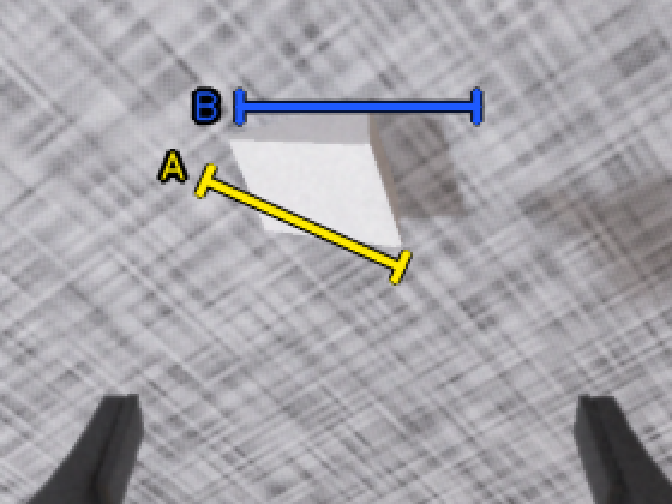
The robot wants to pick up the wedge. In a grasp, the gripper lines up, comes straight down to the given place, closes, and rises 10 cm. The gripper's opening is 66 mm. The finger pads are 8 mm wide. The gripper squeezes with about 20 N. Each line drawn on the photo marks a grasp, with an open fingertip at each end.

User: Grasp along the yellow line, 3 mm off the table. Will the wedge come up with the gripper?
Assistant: No.
